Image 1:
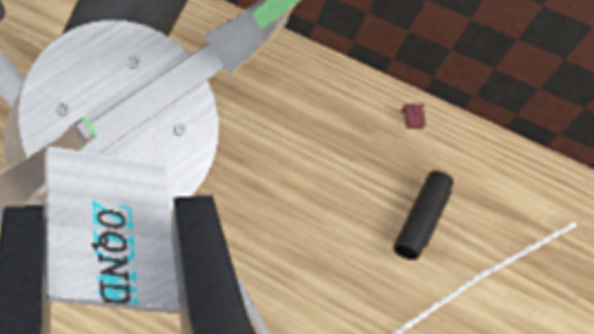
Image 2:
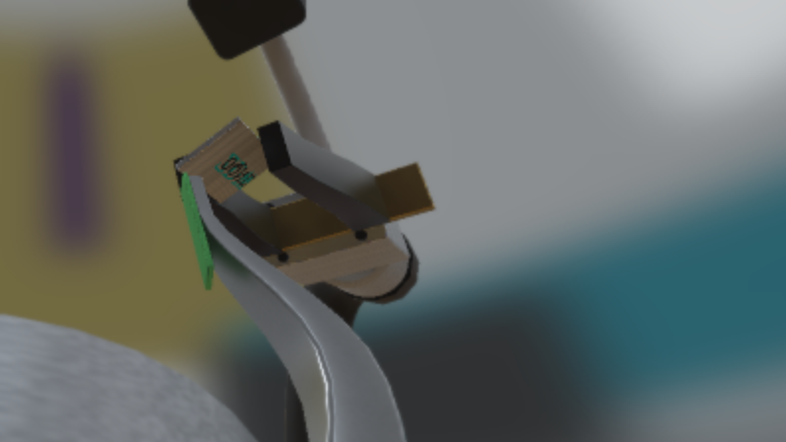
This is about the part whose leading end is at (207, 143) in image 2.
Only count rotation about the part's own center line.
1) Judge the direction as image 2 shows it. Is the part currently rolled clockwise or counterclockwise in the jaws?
Counterclockwise
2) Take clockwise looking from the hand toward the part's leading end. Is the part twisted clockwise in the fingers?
Yes
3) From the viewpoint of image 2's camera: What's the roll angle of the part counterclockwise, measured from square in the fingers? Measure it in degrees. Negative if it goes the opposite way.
20
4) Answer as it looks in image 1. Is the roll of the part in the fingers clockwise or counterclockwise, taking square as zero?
Clockwise
